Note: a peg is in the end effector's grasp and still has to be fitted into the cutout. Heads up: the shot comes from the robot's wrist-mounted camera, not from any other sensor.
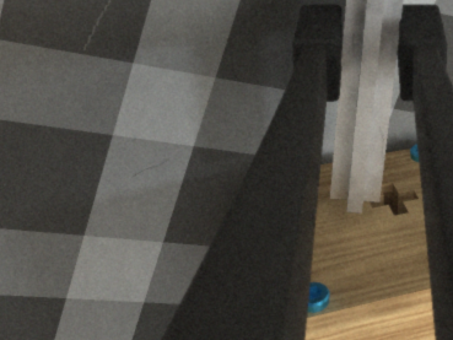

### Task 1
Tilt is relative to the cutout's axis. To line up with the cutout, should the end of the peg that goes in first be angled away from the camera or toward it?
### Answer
toward
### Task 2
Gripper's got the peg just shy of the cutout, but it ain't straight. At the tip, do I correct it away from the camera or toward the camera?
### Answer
Toward
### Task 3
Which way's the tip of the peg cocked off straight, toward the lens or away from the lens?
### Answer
Away
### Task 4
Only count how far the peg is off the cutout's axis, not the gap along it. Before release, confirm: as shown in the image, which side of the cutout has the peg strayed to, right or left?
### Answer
Left
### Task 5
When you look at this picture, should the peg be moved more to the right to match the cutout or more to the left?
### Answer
right
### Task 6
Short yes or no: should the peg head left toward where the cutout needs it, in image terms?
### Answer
No
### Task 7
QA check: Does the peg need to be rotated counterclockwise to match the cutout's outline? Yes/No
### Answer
Yes
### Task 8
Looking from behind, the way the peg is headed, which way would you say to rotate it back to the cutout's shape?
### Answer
Counterclockwise.
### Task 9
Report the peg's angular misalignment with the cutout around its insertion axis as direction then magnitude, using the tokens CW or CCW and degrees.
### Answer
CW 17
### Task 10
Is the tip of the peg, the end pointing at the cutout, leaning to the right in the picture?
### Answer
No
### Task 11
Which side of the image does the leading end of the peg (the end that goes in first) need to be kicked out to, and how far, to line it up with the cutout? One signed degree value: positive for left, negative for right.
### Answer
-5°
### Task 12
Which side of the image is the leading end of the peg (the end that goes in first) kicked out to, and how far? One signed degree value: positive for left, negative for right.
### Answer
5°
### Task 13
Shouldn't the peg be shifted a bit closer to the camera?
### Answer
No
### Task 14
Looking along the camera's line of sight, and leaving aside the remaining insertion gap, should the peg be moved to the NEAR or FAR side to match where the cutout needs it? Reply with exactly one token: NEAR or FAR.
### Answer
FAR
